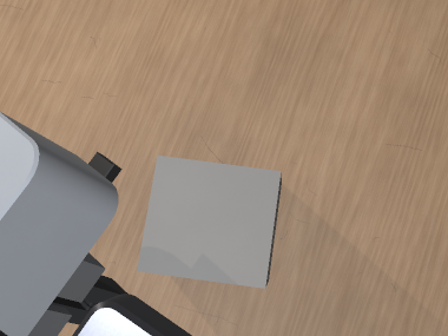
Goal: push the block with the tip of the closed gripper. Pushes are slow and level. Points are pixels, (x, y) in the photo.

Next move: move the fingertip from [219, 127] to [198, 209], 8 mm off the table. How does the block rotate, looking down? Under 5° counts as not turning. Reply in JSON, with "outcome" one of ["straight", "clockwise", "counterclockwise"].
{"outcome": "counterclockwise"}
